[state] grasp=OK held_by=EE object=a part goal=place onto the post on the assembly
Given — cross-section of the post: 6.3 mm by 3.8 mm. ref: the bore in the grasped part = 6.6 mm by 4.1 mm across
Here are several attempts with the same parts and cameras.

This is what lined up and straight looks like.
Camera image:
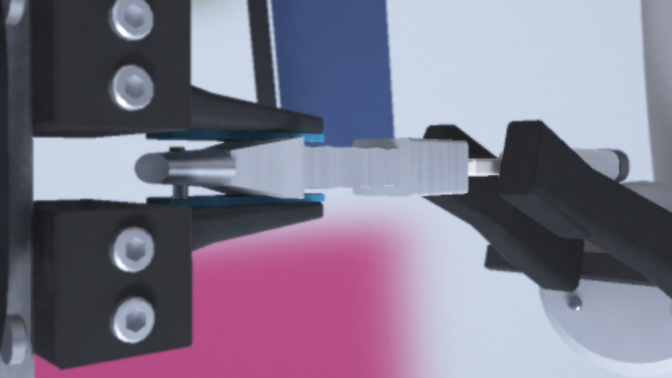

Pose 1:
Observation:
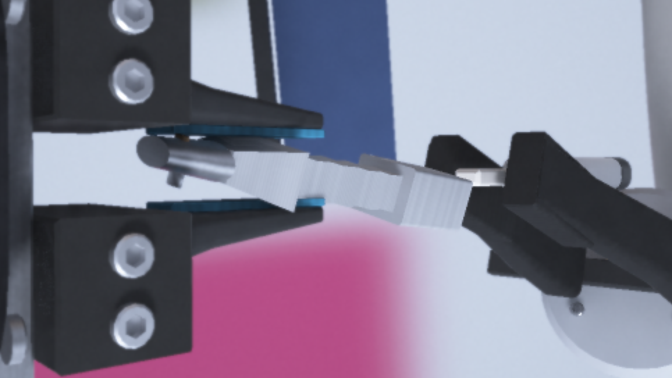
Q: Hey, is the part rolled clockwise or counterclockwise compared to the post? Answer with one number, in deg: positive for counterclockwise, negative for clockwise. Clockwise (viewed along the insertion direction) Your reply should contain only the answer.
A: -14
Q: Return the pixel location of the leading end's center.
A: (440, 198)

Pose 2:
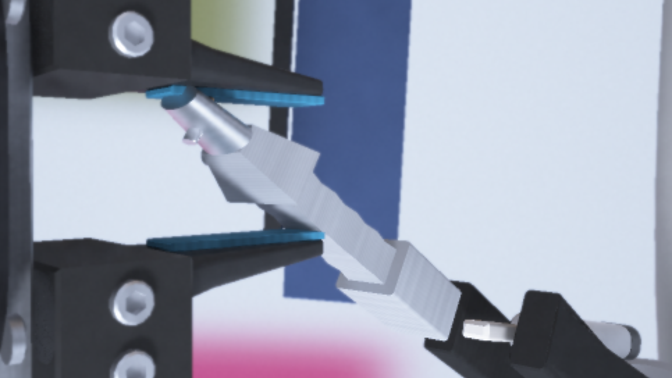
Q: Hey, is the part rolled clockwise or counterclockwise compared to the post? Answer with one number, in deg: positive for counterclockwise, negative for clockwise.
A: 0
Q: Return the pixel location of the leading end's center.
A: (426, 311)

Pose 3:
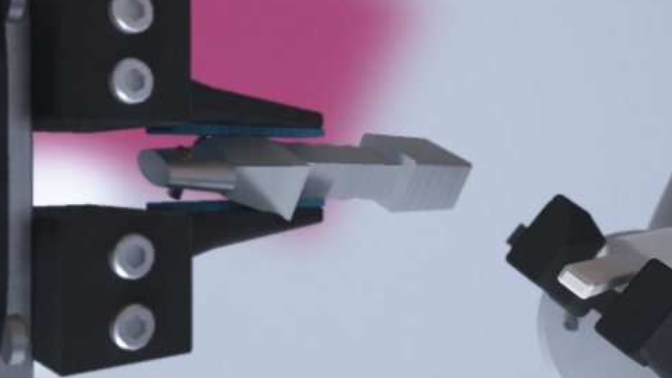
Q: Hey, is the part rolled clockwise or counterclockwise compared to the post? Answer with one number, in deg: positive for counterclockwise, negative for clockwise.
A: 7
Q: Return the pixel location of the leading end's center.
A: (438, 173)

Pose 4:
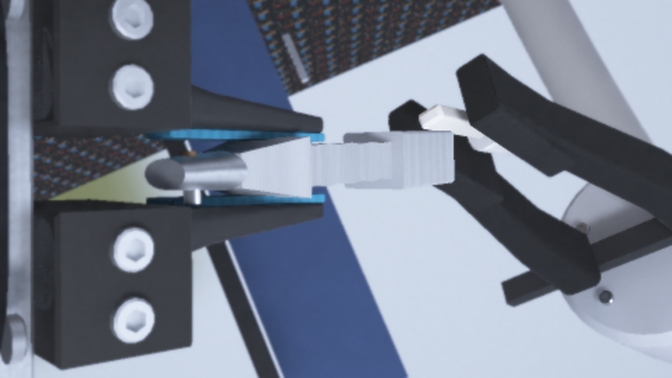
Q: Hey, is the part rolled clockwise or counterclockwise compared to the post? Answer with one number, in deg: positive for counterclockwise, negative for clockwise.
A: -27
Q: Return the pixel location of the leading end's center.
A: (425, 157)

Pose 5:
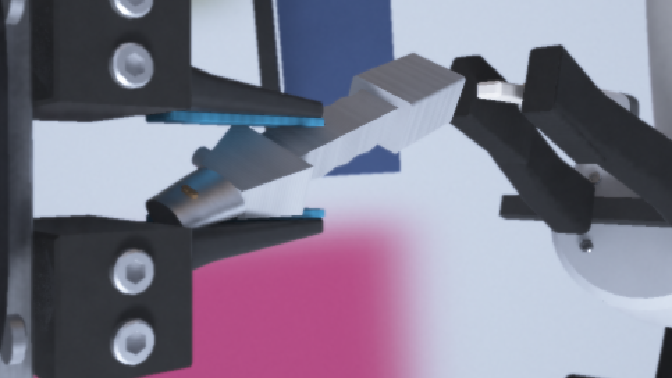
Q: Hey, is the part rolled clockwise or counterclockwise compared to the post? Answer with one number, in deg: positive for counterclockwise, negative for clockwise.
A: -30
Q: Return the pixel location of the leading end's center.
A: (431, 87)

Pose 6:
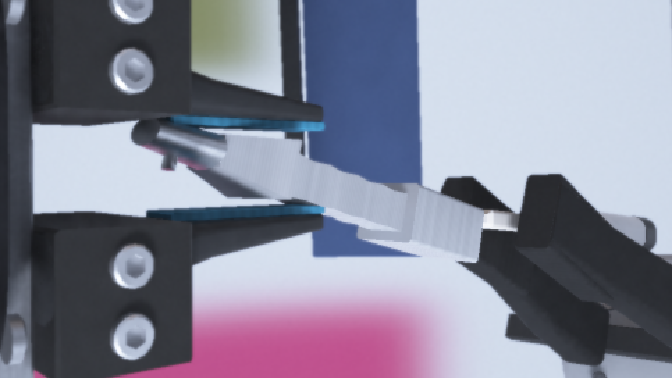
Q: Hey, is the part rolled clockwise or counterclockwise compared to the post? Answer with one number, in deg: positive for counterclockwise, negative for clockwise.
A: -2
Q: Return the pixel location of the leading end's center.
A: (454, 234)

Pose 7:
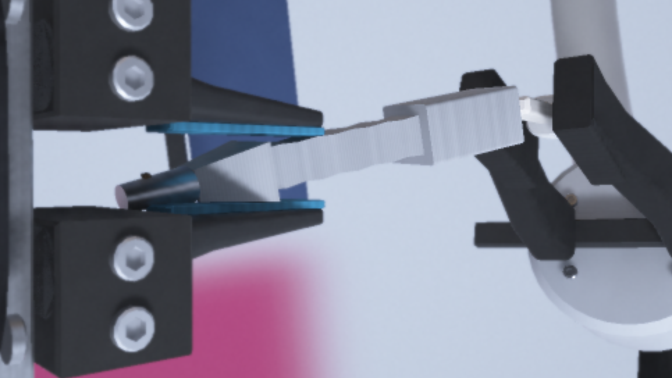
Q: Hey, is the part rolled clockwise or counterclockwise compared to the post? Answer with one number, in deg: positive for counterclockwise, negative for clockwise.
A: -4
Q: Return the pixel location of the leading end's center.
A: (496, 114)
